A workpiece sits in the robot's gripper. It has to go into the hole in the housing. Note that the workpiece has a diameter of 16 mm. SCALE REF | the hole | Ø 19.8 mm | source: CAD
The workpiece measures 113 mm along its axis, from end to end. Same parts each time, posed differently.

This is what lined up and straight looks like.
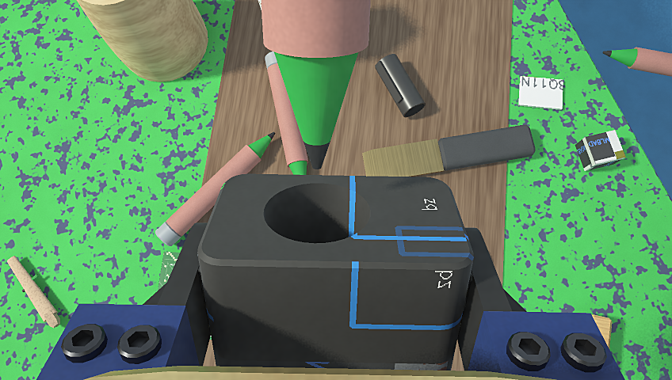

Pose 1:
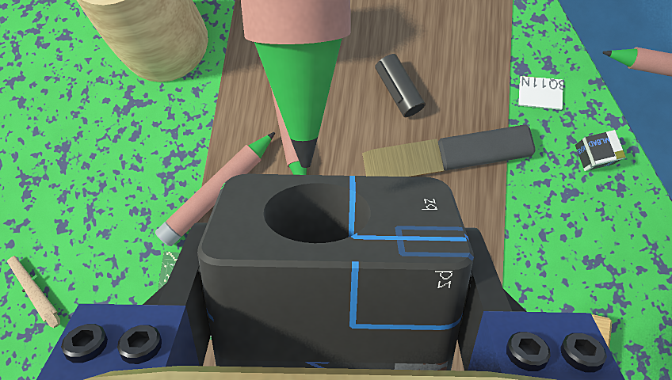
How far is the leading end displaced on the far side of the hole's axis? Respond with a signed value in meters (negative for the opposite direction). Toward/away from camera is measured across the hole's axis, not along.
-0.0019
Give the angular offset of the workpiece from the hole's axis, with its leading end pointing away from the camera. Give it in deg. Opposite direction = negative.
-5.0
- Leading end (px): (305, 165)
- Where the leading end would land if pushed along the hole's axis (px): (306, 216)
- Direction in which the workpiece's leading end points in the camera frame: [0.03, 0.89, 0.45]

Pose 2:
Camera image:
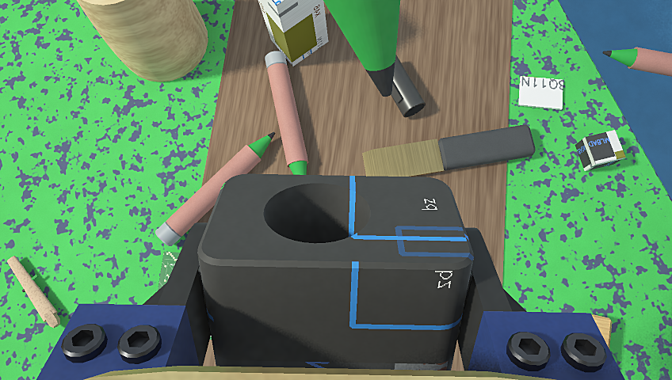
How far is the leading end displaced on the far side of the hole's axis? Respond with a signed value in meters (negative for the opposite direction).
-0.0024
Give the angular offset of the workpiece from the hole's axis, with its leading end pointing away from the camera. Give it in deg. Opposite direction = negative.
9.2
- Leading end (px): (386, 93)
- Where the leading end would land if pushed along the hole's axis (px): (377, 220)
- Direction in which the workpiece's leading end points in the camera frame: [0.26, 0.74, 0.62]

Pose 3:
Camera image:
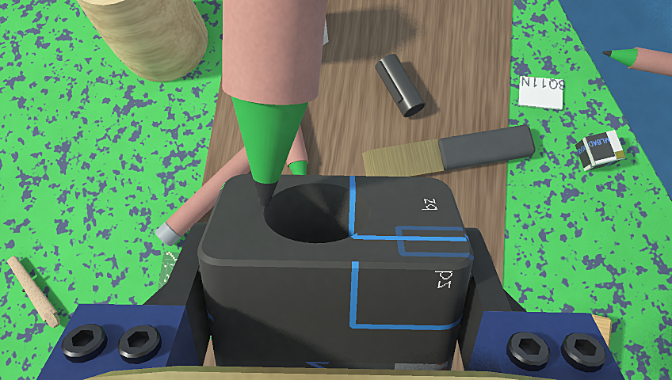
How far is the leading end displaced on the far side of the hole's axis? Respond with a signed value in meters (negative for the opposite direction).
0.0025
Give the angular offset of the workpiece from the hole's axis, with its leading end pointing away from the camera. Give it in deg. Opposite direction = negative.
-4.6
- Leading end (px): (264, 204)
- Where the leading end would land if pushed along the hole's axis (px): (264, 205)
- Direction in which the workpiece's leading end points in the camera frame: [-0.11, 0.89, 0.44]

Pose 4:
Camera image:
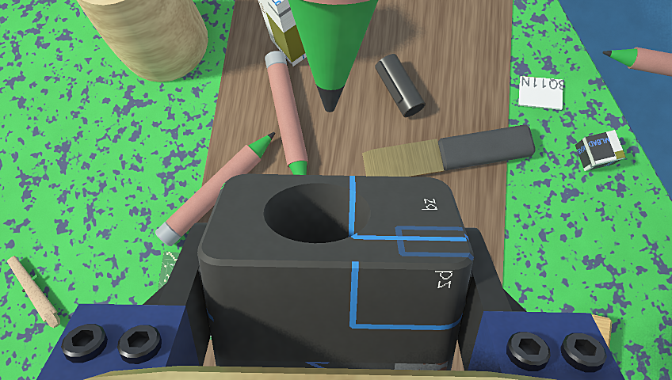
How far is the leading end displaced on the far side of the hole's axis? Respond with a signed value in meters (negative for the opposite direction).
-0.0014
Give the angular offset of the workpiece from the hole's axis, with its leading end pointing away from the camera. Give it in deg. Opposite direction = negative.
15.5
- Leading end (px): (329, 109)
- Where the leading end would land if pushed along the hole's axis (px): (328, 214)
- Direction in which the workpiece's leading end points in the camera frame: [-0.03, 0.68, 0.73]

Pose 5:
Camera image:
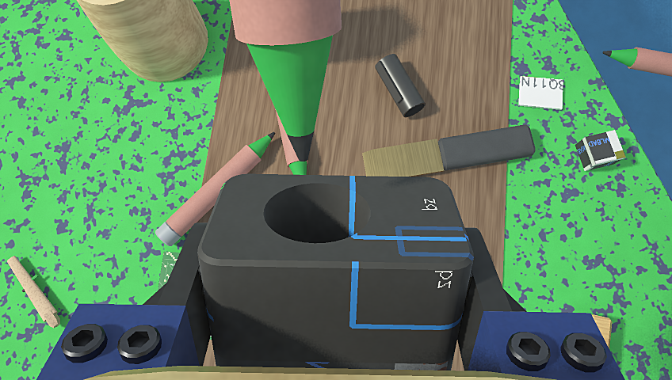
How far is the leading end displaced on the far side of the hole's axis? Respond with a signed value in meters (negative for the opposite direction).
-0.0004
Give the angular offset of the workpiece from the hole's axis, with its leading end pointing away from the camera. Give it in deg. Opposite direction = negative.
-1.0
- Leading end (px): (303, 159)
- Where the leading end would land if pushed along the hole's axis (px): (304, 211)
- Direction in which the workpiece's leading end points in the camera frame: [0.07, 0.86, 0.51]

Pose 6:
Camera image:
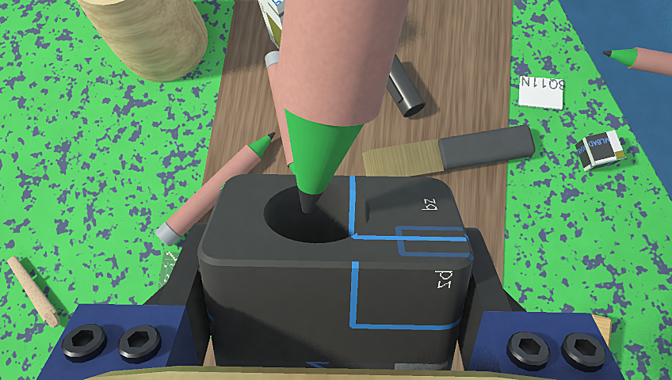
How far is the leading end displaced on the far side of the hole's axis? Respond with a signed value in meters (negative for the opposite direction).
-0.0041
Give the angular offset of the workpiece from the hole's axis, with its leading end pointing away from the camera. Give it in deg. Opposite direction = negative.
5.4
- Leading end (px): (306, 210)
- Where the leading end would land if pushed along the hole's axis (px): (306, 223)
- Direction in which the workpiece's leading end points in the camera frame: [-0.18, 0.79, 0.59]
